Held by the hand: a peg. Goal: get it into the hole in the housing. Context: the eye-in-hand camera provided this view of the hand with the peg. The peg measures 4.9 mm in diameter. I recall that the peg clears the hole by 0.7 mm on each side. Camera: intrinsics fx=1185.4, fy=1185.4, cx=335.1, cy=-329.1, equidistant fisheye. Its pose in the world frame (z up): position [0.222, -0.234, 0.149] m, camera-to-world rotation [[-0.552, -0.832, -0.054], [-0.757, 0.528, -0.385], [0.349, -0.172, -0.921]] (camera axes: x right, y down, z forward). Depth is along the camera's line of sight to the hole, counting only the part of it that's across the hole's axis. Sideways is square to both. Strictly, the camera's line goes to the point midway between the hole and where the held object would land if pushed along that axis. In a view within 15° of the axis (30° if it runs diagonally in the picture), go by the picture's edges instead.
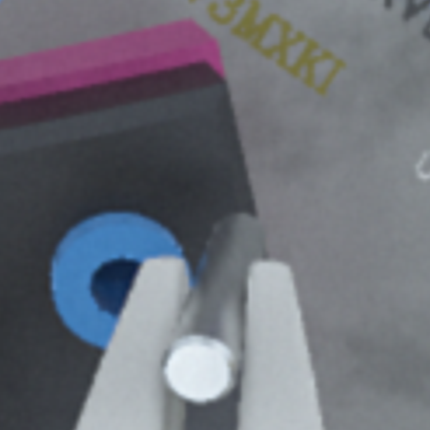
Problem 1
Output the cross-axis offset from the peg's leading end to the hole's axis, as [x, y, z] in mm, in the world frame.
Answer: [0.0, 12.4, -1.0]
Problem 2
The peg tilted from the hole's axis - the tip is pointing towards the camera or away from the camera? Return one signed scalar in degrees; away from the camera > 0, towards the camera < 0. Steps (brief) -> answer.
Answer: Tip at (239, 237)
30 mm back along its center line: (204, 351)
If it were straight, that would be at (324, 365)
The difference has a component of 51.9 px towards the camera
At about 12.98 px/mm, that's 51.9 / 12.98 = 4.0 mm
Its tail end leans asin(4.0 / 30) = 8° that way, so its tip points away from the camera
Answer: 8
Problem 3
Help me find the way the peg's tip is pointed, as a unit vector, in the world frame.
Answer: [-0.22, -0.27, -0.94]
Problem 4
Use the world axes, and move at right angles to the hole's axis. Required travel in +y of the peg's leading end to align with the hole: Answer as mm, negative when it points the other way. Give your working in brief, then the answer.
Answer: Move right ≈ -12.0 mm, along [-0.26, -0.96, 0.09]
Move away from the camera ≈ 3.2 mm, along [-0.97, 0.26, 0.01]
y: -12.0 × -0.96 + 3.2 × 0.26 = 12.4 mm
Answer: 12.4
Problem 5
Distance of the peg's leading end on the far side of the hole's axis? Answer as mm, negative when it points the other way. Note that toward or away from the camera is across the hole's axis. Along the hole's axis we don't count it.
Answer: -3.2
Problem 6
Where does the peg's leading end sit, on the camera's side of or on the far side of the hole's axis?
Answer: camera's side
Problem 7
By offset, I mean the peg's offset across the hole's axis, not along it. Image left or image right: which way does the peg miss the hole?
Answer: Image right
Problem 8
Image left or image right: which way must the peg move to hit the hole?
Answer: Image left
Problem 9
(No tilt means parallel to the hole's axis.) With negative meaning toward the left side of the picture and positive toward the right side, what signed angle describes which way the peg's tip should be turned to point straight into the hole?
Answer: -13°
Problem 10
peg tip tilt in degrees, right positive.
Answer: 13
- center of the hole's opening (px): (122, 288)
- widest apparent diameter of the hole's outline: 65 px
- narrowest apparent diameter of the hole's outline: 59 px
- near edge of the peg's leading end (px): (232, 217)
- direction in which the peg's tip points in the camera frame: [0.00, 0.21, 0.98]
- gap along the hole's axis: 7.1 mm
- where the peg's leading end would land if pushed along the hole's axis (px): (225, 215)
